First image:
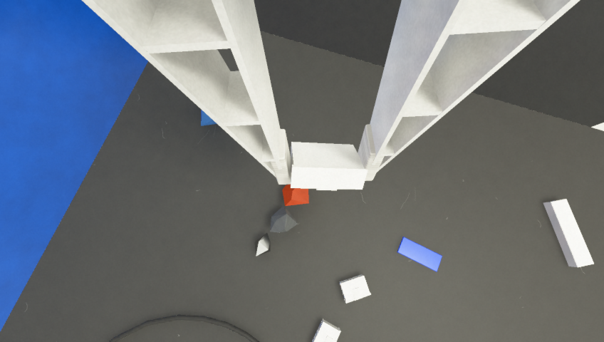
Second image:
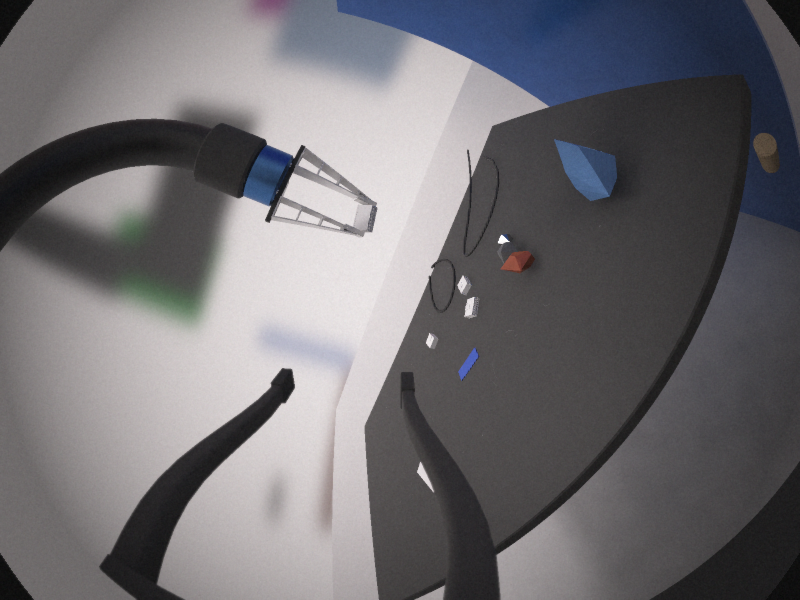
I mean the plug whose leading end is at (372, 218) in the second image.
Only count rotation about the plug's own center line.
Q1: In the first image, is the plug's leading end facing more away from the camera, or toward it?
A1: away
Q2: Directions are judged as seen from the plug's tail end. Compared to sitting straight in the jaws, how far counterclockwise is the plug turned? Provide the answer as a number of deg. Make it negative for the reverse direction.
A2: -9
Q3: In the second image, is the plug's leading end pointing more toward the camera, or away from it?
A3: toward
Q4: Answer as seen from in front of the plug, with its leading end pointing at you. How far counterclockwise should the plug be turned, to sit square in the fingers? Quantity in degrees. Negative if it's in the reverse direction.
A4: -9
